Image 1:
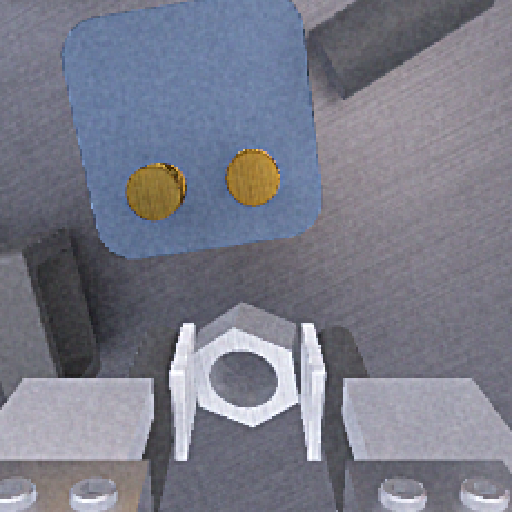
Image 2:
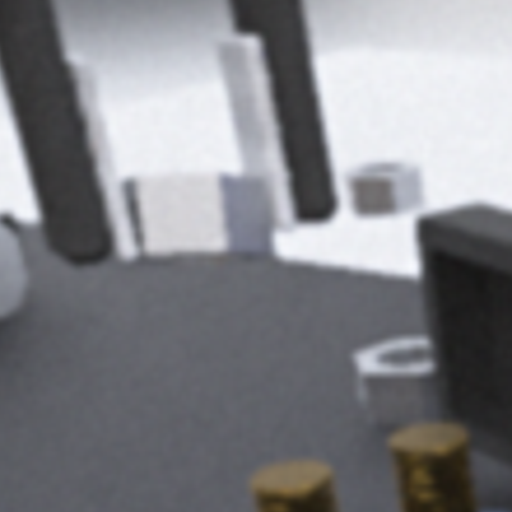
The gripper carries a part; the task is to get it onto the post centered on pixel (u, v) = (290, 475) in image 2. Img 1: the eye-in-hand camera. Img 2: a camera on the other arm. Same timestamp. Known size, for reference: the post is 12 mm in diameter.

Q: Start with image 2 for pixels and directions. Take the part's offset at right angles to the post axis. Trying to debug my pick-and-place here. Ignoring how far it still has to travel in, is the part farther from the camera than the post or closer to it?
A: Farther

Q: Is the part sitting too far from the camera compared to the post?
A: Yes

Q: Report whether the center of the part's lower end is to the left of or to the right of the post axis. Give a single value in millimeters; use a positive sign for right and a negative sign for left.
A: -6.4

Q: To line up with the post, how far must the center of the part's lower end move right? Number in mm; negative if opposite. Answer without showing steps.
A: 6.4

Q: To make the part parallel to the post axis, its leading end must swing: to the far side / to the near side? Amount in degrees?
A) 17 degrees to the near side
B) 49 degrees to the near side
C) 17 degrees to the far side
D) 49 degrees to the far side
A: C
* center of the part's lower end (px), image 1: [251, 351]
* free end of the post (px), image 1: [252, 179]
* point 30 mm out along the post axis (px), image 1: [254, 188]
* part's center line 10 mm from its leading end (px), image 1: [243, 379]
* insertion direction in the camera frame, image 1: [0.00, -0.32, 0.95]
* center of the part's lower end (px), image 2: [199, 259]
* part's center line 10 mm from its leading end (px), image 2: [190, 182]
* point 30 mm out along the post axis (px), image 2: [245, 244]
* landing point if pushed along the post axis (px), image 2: [232, 412]
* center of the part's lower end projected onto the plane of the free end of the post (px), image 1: [251, 323]

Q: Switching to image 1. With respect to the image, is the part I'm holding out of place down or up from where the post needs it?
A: down

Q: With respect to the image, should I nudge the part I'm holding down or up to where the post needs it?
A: up
